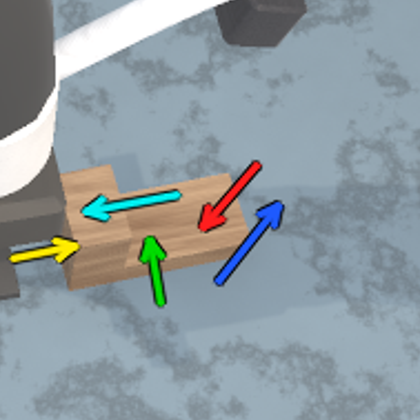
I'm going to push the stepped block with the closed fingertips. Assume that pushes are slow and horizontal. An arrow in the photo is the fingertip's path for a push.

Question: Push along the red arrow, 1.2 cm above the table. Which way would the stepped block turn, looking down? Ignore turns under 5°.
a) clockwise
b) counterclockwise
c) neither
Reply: a
